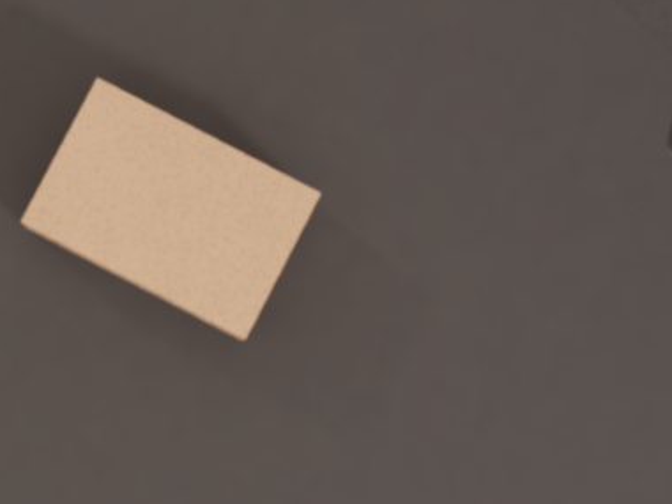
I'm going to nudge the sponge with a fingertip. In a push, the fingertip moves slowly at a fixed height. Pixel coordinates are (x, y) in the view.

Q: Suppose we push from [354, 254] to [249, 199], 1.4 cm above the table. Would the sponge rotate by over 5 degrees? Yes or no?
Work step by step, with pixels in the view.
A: In the view, it goes mostly left.
The center of mass is at [170, 211].
The push's line passes above the center of mass.
Pushing left, above the center of mass, turns it counterclockwise.
Answer: Yes
